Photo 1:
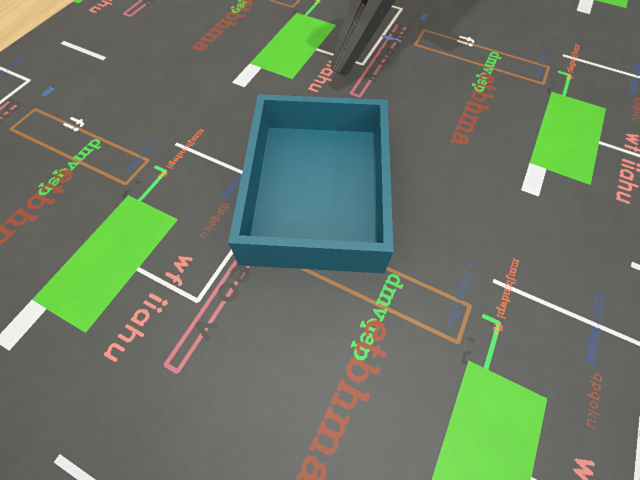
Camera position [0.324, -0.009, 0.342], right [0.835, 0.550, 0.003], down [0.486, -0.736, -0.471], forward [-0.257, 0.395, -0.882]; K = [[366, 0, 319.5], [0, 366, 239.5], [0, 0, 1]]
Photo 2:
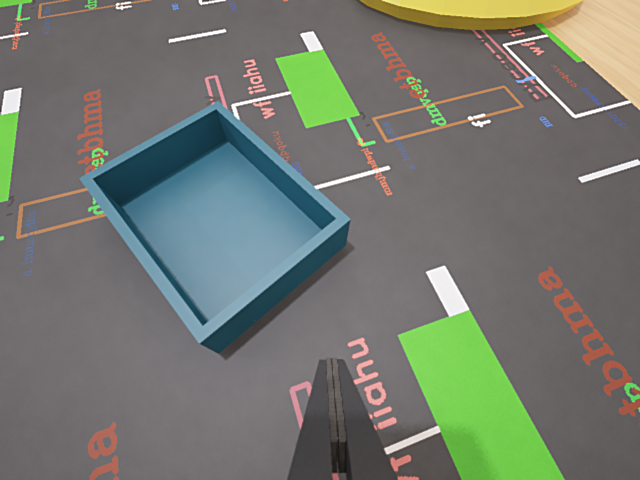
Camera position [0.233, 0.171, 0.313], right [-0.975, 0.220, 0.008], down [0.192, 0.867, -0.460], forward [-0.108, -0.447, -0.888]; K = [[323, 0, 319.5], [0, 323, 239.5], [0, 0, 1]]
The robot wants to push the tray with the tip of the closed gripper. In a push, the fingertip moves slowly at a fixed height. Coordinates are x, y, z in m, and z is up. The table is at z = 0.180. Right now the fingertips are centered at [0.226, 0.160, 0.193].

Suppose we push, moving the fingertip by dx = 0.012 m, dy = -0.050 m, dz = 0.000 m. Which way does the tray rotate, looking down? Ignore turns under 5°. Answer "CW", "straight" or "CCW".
CCW

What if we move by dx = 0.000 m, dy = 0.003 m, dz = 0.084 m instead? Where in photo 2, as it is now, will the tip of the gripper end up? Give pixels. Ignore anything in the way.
[366, 318]

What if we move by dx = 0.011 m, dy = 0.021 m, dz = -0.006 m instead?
[313, 445]

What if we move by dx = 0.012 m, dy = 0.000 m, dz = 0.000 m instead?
[297, 377]

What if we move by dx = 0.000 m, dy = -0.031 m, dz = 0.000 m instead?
[312, 286]

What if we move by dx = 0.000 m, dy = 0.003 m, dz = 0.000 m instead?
[333, 378]
